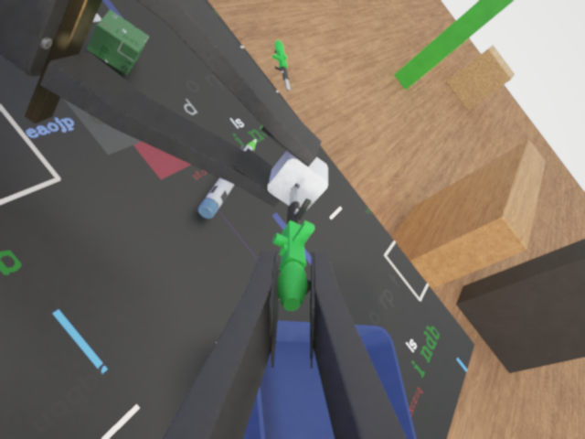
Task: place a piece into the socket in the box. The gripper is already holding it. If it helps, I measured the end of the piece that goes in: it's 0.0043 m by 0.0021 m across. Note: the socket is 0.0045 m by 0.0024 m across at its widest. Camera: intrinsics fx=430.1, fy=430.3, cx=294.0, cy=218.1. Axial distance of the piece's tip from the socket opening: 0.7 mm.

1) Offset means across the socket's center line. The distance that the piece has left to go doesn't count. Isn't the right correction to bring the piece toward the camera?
Yes
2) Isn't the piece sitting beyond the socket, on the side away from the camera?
Yes
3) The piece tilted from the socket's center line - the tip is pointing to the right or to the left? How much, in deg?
Left, 3°
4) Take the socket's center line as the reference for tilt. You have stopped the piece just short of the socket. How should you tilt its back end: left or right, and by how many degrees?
Left, 3°
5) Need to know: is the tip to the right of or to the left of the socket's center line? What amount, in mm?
Left, 1 mm
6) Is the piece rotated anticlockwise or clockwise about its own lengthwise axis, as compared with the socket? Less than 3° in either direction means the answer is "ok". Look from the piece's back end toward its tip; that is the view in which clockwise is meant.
Anticlockwise
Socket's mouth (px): (295, 187)
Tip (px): (293, 190)
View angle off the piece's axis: 29°
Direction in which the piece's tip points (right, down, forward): [0.01, -0.54, 0.84]
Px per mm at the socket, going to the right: 2.3
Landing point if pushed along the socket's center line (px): (294, 189)
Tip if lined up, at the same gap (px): (295, 188)
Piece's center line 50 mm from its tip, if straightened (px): (284, 263)
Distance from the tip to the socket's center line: 1 mm
